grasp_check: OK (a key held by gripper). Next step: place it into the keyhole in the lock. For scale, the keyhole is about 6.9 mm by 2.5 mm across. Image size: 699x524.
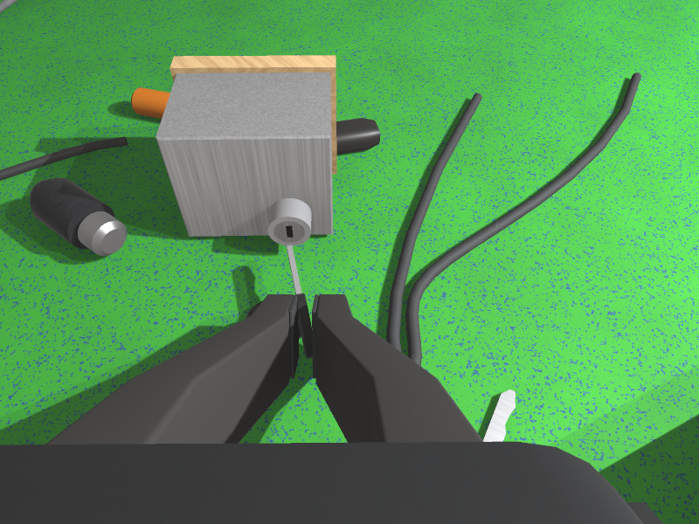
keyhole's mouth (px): (289, 231)
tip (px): (288, 244)
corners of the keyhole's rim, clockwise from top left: (285, 225), (292, 225), (293, 237), (287, 237)
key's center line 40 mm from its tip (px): (306, 332)
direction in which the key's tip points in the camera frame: [-0.22, -0.78, 0.59]
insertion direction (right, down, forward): [-0.03, -0.77, 0.64]
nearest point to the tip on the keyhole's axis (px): (288, 245)
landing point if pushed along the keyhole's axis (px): (289, 231)
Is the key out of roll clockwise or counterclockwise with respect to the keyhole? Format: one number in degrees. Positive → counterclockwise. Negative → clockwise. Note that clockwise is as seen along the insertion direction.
0.0
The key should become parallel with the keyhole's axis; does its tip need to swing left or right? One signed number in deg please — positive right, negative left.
11.2
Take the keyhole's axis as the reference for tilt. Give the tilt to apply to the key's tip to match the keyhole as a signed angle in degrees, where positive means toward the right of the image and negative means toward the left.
+11.2°
